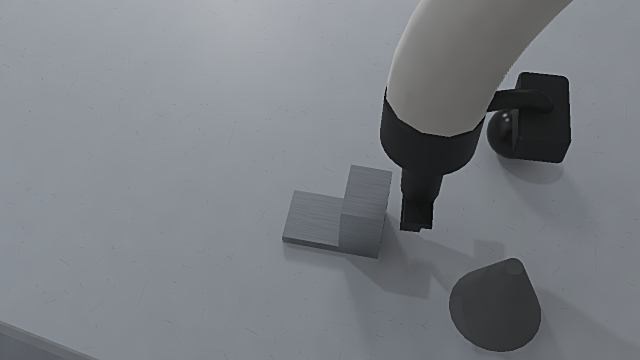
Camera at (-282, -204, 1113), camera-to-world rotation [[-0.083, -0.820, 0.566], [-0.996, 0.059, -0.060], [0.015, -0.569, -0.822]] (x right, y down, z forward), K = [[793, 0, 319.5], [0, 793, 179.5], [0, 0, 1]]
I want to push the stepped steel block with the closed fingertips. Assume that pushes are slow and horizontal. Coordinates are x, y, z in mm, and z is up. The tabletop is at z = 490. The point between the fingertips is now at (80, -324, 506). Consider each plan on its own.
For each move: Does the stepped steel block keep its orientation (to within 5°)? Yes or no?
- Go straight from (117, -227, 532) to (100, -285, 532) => No
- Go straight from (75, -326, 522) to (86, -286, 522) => Yes
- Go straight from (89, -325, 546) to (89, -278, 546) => Yes
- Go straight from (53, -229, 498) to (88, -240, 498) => No
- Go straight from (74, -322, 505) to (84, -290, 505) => Yes
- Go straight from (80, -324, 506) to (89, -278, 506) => Yes
